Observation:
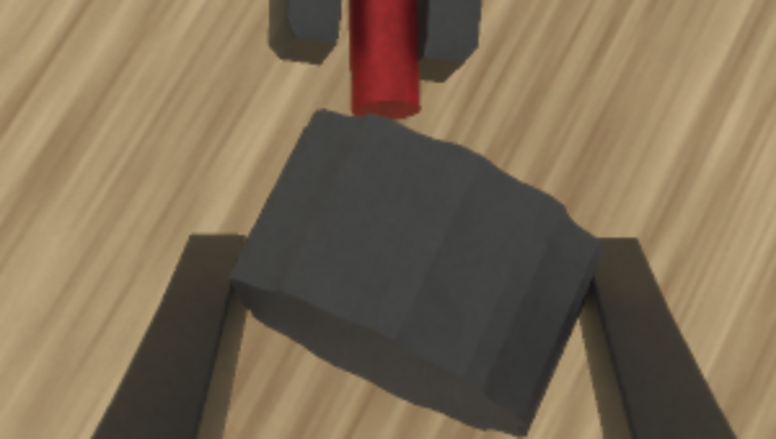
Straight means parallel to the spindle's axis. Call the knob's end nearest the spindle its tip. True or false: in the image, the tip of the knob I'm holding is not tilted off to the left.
True
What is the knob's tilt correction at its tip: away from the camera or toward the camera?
The tip needs 3° toward the camera.
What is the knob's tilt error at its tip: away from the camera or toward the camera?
The tip is off by 3° away from the camera.
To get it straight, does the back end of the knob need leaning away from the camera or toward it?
Away from the camera
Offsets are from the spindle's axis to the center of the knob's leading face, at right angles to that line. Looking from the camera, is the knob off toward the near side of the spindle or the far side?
Near side
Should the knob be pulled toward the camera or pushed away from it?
pushed
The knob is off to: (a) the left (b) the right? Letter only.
b
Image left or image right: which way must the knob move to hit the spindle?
Image left
